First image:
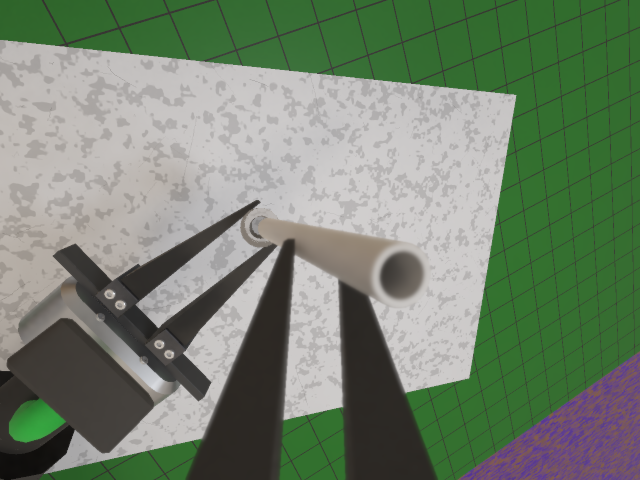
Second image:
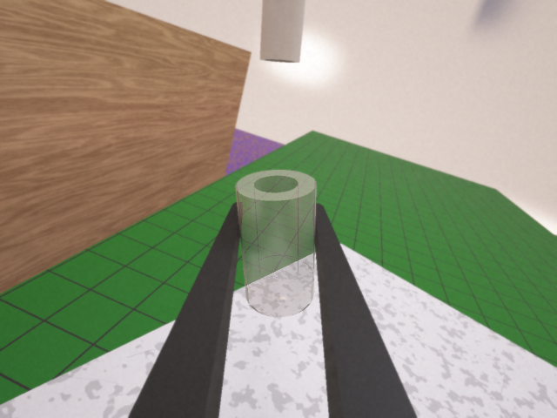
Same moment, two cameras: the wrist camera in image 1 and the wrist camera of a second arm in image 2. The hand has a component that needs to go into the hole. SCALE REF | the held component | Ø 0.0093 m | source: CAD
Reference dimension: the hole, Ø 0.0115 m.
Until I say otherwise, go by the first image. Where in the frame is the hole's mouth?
[260, 227]

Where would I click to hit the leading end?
[268, 228]

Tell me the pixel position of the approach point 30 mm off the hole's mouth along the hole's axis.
[258, 231]

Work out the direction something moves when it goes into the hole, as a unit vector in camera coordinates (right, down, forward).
[-0.13, -0.08, 0.99]

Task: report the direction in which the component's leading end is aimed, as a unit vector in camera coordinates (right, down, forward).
[-0.28, -0.08, 0.96]

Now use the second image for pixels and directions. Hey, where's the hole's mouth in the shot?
[275, 183]

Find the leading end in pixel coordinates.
[279, 61]

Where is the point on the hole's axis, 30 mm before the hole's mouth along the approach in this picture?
[271, 54]

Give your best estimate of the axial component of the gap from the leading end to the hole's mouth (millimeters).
28.4

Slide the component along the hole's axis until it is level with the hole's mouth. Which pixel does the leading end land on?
[283, 177]

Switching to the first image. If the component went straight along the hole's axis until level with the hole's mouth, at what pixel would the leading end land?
[268, 225]

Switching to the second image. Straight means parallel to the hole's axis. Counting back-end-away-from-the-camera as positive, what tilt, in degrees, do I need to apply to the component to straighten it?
-7 degrees

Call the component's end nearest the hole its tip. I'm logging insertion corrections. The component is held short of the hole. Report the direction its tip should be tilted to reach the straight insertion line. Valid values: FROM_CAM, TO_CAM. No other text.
FROM_CAM

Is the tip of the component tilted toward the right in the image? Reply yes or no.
no

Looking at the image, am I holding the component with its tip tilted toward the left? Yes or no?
Yes

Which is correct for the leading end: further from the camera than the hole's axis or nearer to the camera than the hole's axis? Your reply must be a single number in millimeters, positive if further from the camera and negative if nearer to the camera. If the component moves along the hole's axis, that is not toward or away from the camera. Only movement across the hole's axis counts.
3.9

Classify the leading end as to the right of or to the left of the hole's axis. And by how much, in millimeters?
1.9 mm right

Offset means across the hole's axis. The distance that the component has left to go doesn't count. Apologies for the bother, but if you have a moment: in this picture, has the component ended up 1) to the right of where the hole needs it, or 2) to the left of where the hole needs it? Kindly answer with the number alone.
1
